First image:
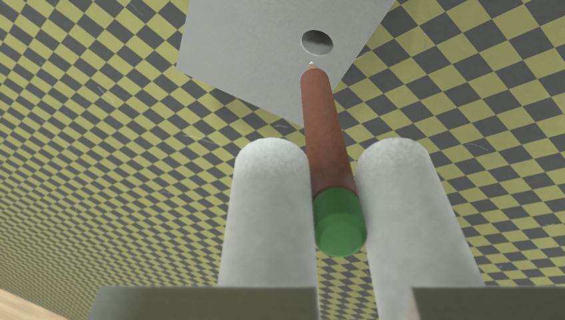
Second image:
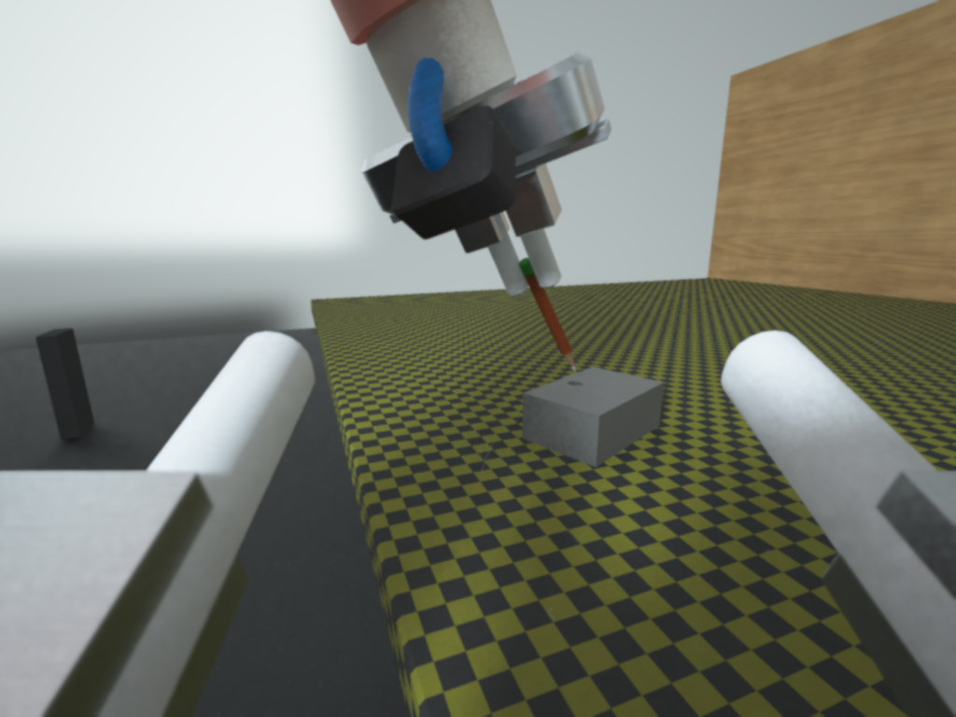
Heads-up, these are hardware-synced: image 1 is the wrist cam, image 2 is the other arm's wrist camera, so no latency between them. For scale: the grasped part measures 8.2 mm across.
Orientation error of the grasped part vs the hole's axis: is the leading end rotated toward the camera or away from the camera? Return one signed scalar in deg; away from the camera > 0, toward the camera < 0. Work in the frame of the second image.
+26
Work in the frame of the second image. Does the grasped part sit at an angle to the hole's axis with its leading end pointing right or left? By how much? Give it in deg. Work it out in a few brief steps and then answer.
Leading end at (575, 370)
50 mm back along its center line: (550, 316)
If it were straight, that would be at (578, 300)
The difference has a component of 26.9 px left
At about 1.52 px/mm, that's 26.9 / 1.52 = 17.7 mm
Its rear end leans asin(17.7 / 50) = 21° that way, so its leading end points right
So: 21° right
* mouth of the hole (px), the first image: (316, 43)
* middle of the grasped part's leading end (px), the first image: (311, 62)
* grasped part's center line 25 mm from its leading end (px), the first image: (315, 88)
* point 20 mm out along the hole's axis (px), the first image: (300, 87)
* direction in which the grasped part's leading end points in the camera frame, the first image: [0.00, -0.46, 0.89]
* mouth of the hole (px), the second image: (575, 383)
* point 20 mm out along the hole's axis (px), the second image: (577, 356)
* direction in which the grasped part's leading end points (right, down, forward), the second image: [0.44, 0.73, 0.52]
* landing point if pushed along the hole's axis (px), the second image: (574, 383)
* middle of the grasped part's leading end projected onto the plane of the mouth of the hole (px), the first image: (318, 43)
